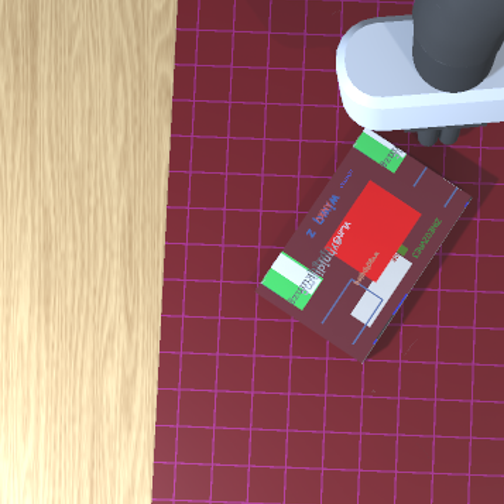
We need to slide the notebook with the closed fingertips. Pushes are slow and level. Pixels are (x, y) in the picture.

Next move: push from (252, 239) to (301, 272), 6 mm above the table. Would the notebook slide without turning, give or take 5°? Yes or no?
No
